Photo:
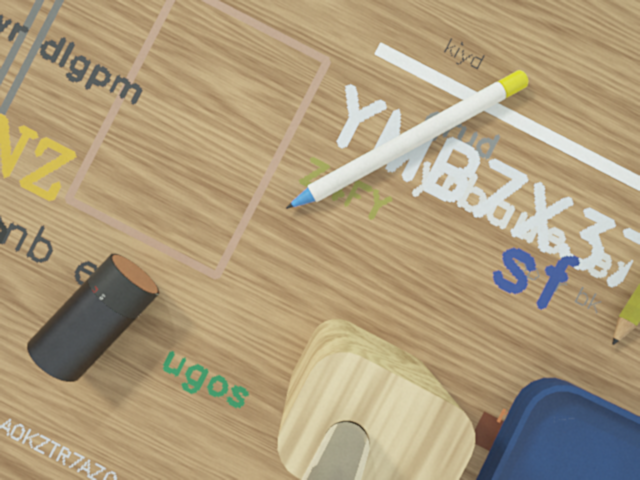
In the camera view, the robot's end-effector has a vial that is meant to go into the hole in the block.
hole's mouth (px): [346, 443]
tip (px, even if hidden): [347, 443]
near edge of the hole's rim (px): [343, 420]
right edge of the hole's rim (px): [369, 440]
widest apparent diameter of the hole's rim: 46 px
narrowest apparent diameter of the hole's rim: 46 px
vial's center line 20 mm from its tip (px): [335, 471]
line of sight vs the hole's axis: 21°
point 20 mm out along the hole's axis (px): [350, 471]
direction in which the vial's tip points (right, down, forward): [0.20, 0.01, 0.98]
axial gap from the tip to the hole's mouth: 3.9 mm
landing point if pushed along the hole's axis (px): [346, 439]
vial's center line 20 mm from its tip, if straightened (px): [350, 472]

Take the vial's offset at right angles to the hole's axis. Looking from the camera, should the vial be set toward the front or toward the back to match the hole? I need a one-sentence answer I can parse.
It should be set toward the back.

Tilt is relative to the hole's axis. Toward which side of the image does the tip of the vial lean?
Right

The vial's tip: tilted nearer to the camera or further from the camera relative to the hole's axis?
further
